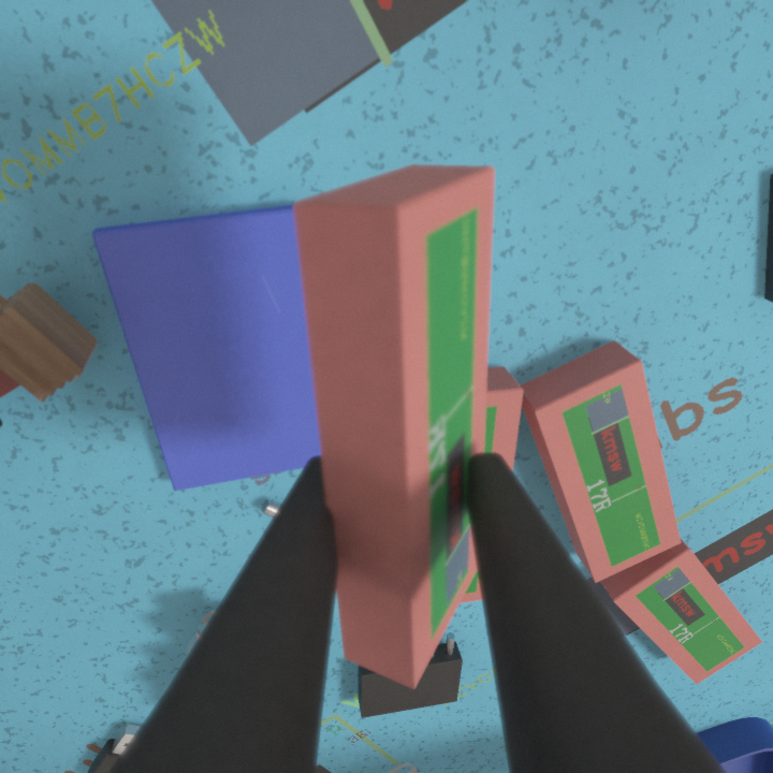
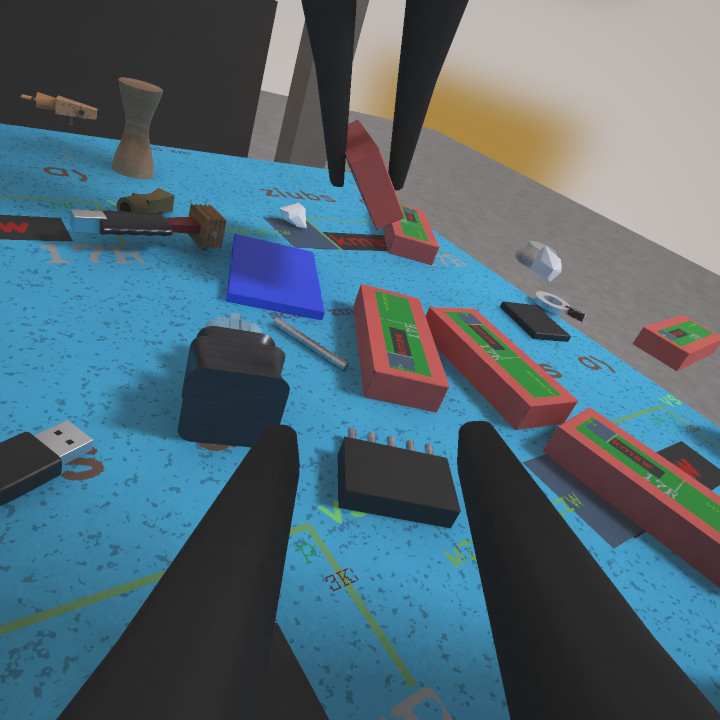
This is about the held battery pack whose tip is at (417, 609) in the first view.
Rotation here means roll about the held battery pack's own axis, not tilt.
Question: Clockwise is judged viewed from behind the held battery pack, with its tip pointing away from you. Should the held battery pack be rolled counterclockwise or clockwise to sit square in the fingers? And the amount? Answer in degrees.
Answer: counterclockwise, 27.0°
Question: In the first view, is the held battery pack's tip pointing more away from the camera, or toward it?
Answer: away
